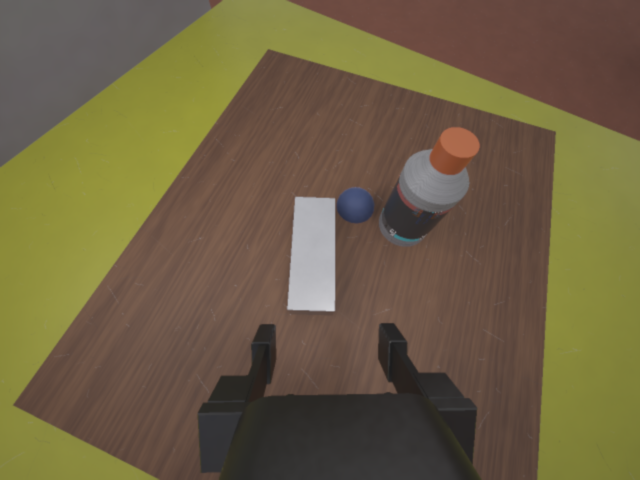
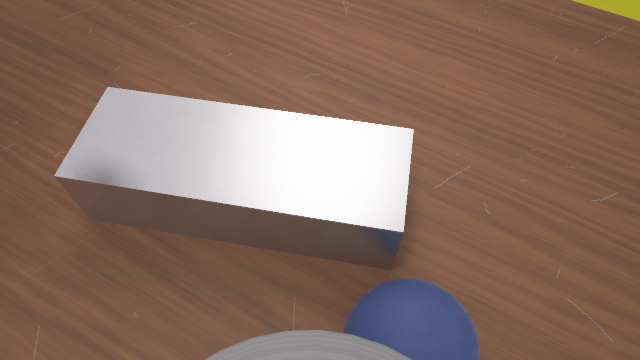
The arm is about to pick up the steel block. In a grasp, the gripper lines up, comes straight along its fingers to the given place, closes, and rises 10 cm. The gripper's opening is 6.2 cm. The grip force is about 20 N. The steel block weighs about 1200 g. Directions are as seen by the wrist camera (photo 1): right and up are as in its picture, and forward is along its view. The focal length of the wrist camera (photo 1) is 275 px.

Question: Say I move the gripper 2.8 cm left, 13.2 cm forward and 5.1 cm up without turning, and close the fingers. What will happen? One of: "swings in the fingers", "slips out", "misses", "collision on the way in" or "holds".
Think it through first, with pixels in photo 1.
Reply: Open fingertips: (269, 249) and (326, 249)
Their height above the table: 0.6 cm
Way in: a finger hits the steel block at (330, 267).
Answer: collision on the way in

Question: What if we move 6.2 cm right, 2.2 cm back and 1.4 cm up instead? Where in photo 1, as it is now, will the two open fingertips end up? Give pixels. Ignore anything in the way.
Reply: (387, 331) and (503, 330)

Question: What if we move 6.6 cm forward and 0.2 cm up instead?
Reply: (288, 311) and (361, 311)

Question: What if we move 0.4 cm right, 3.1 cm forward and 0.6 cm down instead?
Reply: (289, 334) and (375, 333)

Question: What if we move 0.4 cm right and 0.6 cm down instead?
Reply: (282, 352) and (384, 351)

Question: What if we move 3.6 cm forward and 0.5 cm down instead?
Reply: (284, 331) and (367, 330)

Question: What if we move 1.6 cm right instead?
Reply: (302, 342) and (403, 341)

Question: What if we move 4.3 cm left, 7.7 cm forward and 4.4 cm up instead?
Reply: (241, 259) and (311, 259)

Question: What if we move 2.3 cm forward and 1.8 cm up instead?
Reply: (281, 303) and (371, 303)
